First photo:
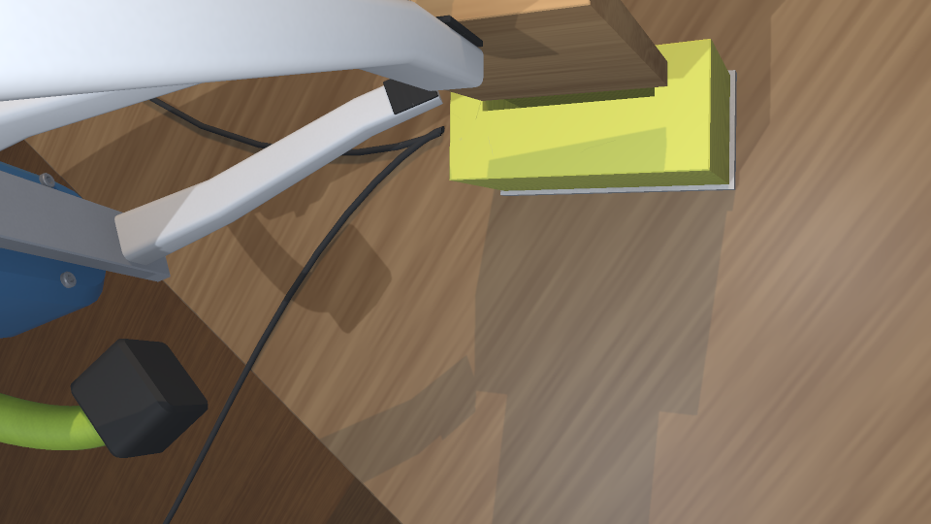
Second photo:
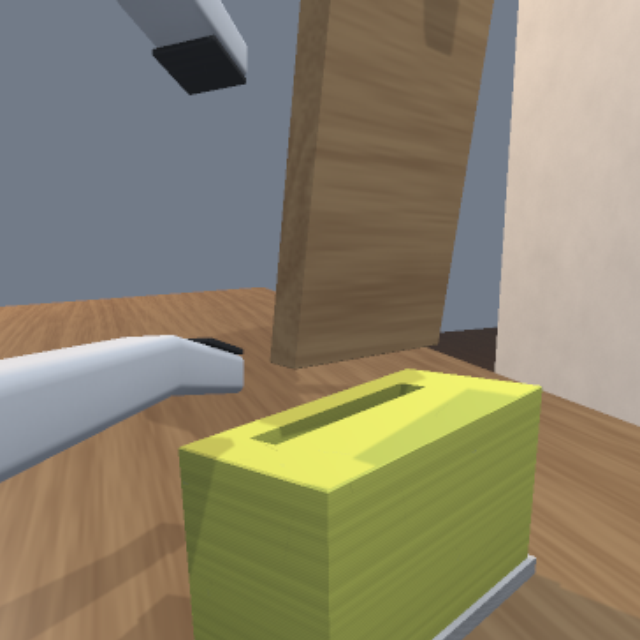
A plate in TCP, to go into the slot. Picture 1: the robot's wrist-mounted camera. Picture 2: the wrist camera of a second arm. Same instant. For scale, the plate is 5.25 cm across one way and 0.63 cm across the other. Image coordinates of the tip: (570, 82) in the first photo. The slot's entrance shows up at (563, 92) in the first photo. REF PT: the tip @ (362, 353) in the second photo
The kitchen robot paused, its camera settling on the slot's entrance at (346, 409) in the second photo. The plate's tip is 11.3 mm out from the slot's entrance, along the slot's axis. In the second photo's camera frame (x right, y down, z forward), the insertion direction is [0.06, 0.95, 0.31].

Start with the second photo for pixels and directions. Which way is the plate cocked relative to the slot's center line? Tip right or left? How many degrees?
7° left

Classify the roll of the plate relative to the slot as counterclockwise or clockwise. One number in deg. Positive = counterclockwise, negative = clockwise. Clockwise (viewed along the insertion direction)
0

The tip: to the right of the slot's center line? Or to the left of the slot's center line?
Right

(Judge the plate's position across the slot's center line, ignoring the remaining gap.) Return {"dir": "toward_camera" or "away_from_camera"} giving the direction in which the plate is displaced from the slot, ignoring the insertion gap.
{"dir": "away_from_camera"}

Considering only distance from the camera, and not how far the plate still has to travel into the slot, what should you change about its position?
Move it closer to the camera
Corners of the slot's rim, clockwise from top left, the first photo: (482, 89), (654, 71), (654, 96), (482, 111)
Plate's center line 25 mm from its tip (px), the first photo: (544, 69)
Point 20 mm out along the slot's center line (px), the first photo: (539, 77)
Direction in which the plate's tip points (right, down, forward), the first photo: [0.38, -0.09, 0.92]
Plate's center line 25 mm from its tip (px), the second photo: (378, 231)
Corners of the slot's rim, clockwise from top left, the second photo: (248, 438), (400, 383), (426, 386), (275, 445)
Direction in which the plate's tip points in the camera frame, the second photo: [-0.06, 0.95, 0.32]
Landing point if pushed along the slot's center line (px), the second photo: (362, 403)
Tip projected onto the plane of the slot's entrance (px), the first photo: (582, 90)
